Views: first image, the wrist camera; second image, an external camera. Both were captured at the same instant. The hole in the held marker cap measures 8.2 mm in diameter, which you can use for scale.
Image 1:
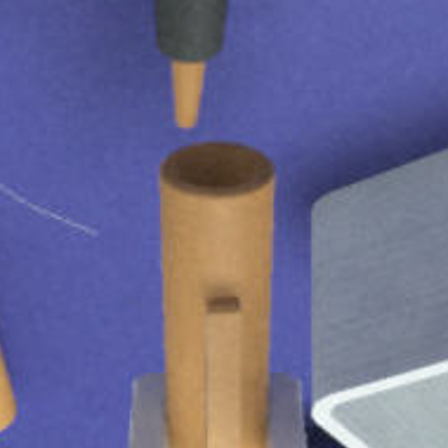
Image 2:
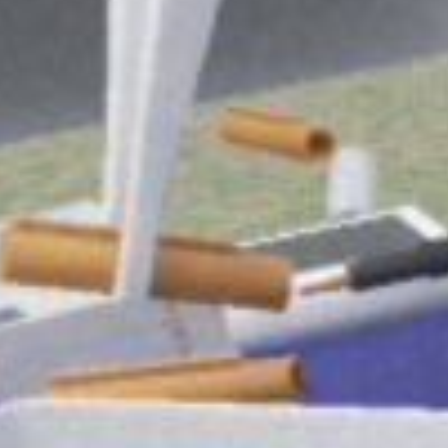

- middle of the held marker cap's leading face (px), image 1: (216,166)
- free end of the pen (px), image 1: (186,120)
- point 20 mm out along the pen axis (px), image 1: (181,243)
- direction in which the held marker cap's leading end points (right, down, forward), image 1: [0.00, -0.90, -0.43]
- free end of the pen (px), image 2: (299,292)
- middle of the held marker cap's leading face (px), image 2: (284,285)
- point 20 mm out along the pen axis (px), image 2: (202,315)
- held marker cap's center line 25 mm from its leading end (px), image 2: (162,272)
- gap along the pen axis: 3.3 mm
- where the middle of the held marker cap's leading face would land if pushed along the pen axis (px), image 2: (300,281)
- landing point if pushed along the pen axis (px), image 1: (218,144)
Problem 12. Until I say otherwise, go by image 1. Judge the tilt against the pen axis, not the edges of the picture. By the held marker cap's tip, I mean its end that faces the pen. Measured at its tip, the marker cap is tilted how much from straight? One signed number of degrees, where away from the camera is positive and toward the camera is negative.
+21°
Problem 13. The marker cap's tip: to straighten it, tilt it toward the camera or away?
Toward, by 21°.
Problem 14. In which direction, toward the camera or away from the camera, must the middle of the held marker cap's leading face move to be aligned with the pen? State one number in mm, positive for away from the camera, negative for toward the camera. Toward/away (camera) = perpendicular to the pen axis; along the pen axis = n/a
2.8
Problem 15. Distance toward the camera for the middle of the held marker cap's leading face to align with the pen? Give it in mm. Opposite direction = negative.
-2.8
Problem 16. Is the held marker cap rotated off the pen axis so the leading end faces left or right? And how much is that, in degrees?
3 degrees left
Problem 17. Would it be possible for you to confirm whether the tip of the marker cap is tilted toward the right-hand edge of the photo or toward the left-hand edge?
It is tilted toward the left-hand edge.
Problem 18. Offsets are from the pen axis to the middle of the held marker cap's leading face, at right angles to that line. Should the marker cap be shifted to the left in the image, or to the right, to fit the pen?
It should be shifted to the left.
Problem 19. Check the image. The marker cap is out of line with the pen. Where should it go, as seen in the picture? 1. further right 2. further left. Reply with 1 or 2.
2
